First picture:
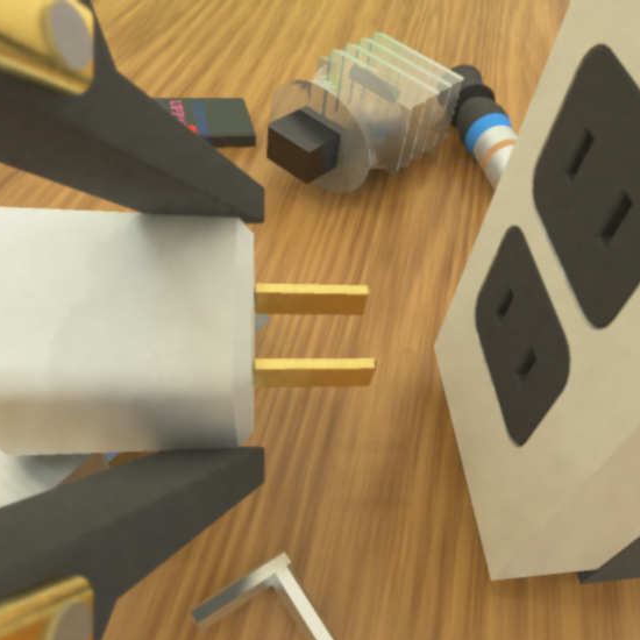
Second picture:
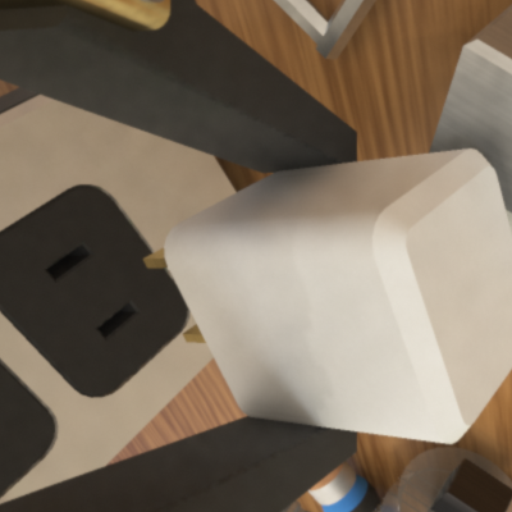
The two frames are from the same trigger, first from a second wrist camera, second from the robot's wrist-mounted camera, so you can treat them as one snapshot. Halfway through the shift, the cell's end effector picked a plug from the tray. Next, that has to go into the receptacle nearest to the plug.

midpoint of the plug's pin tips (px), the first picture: [370, 335]
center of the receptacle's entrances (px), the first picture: [514, 335]
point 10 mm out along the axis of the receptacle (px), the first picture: [456, 335]
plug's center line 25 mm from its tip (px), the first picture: [200, 335]
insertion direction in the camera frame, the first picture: [0.97, 0.00, 0.26]
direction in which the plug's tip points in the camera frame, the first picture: [0.98, 0.00, 0.21]
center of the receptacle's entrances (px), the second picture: [95, 291]
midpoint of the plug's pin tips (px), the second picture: [180, 291]
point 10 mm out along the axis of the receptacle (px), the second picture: [128, 291]
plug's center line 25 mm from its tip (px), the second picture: [301, 291]
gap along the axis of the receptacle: 24.0 mm
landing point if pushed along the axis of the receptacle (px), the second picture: [95, 291]
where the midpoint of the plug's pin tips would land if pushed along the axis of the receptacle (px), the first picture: [513, 335]
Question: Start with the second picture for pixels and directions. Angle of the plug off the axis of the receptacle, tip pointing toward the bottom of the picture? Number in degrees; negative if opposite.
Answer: 0
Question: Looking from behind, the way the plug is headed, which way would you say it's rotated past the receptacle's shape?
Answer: Clockwise.
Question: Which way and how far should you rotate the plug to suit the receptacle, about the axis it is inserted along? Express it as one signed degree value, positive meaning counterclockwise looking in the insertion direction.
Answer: +9°
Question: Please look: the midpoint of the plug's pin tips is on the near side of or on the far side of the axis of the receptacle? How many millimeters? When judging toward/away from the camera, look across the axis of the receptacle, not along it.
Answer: 0.1 mm to the far side
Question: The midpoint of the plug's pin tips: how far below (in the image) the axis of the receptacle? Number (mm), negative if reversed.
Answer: -0.1
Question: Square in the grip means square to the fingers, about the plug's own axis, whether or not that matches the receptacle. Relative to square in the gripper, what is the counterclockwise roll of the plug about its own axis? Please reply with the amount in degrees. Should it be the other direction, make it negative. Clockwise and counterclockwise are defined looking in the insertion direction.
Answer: +30
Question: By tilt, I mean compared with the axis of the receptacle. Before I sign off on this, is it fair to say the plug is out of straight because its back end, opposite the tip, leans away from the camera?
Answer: Yes
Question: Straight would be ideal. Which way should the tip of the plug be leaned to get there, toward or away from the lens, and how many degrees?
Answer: Away from the lens, 3°
